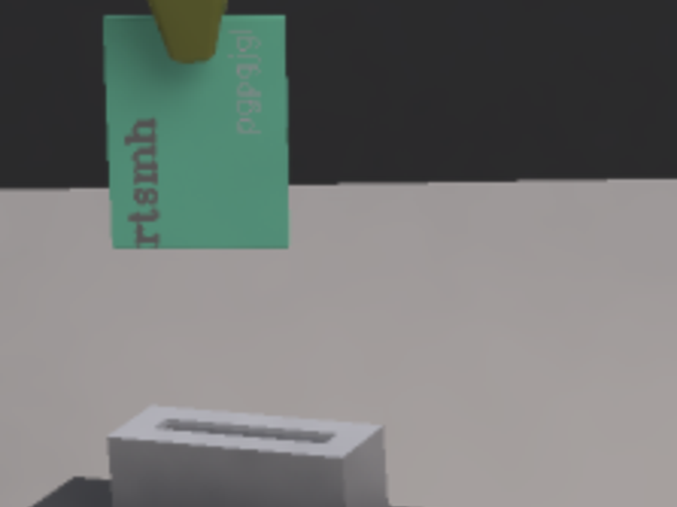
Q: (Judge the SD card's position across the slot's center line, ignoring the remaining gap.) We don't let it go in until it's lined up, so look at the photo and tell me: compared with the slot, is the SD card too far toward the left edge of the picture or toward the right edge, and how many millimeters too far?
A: Toward the left edge, 4.1 mm

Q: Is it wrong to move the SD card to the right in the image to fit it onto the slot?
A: No

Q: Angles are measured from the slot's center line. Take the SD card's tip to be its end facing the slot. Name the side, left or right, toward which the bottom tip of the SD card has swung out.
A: left
